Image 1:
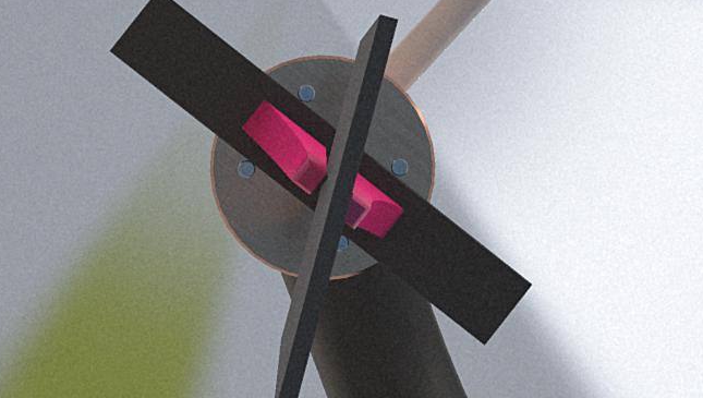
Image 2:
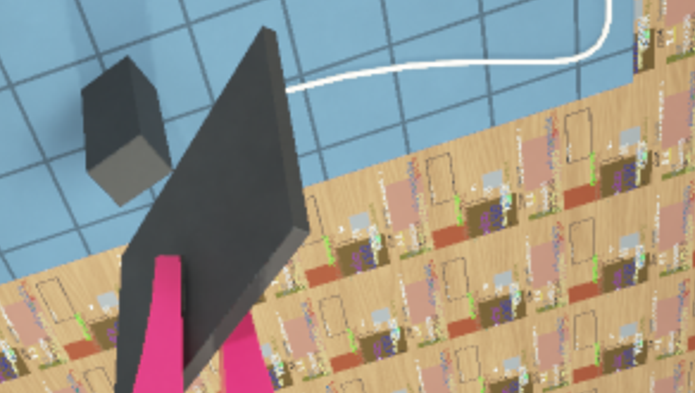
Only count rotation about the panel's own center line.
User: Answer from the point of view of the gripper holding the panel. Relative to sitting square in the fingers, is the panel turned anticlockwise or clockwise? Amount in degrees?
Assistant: 23 degrees clockwise

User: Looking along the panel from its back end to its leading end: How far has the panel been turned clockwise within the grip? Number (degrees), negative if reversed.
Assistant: 23

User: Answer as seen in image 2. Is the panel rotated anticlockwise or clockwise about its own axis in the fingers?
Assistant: clockwise

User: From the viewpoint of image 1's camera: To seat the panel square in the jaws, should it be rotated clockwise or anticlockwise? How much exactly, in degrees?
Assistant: 23 degrees clockwise
